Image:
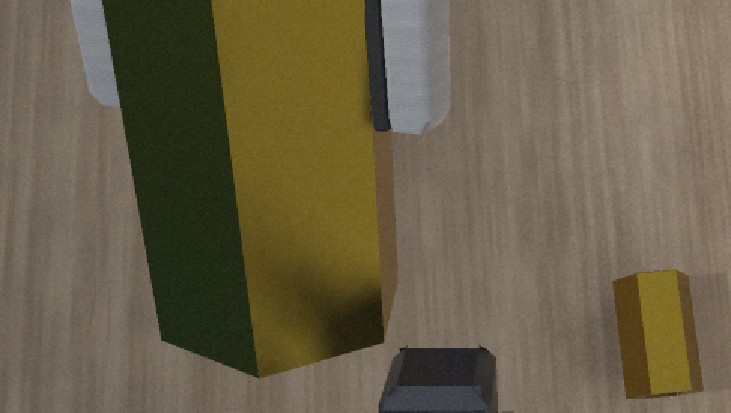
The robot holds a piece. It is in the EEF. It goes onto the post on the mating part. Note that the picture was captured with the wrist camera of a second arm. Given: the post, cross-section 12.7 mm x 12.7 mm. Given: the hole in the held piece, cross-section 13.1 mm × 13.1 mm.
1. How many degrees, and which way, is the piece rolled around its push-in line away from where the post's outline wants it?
2° counterclockwise.
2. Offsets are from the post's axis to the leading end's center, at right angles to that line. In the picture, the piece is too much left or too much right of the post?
Too much left
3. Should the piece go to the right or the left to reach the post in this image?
The right
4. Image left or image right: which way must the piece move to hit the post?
Image right
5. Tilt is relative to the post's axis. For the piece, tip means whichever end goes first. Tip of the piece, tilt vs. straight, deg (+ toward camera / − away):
-5°
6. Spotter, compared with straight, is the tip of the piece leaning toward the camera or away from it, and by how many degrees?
Away from the camera, 5°
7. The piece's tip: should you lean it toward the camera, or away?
toward
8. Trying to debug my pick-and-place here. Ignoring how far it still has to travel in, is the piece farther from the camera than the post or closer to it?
Farther
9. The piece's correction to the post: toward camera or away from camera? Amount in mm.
Toward camera, 16 mm.
